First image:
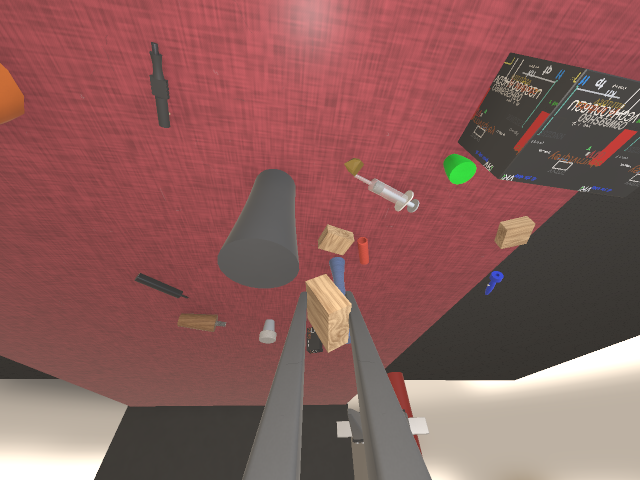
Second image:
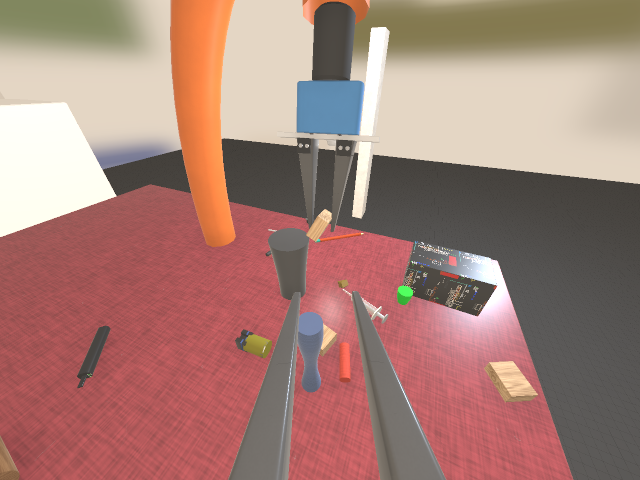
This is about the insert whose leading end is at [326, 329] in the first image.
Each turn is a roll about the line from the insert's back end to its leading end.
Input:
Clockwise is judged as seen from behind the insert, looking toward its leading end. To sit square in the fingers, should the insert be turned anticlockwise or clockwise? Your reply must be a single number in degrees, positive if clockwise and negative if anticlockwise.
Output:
27
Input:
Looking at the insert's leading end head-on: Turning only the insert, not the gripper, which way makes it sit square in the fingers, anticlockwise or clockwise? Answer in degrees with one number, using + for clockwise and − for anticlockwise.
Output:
-27
